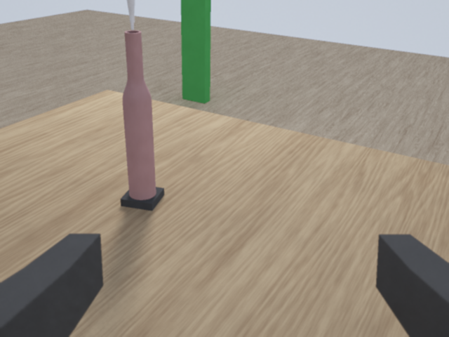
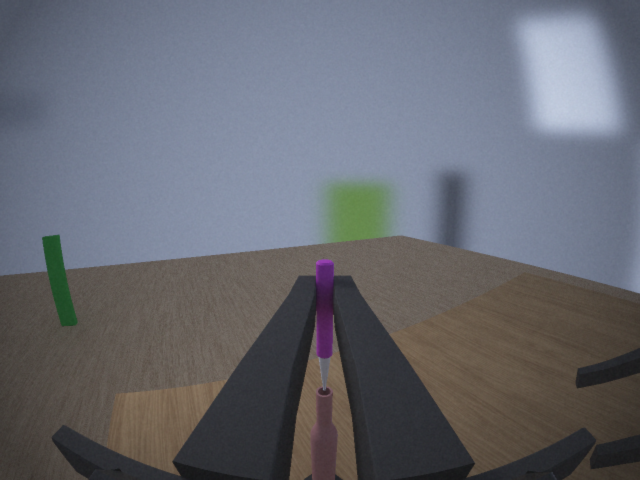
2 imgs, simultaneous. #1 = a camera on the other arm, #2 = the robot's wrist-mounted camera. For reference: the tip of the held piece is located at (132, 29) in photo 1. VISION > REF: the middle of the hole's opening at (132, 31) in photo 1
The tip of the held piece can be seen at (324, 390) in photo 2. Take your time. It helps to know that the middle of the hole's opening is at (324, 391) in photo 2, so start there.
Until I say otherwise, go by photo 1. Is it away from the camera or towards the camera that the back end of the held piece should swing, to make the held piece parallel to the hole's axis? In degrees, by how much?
0°
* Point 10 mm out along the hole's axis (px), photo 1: (131, 15)
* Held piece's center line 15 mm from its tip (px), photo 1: (131, 4)
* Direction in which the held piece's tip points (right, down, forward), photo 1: [-0.03, 0.89, 0.45]
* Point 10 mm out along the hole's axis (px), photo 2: (324, 379)
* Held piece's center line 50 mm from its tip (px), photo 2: (324, 321)
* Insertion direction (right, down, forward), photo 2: [0.00, 0.98, 0.18]
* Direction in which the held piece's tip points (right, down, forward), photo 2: [0.00, 0.98, 0.18]
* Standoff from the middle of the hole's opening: 1 mm
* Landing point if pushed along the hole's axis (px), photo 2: (324, 391)
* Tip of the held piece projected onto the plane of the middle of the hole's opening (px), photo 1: (132, 31)

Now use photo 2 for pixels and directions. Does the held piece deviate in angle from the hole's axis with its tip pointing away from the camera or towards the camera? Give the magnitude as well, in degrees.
0°
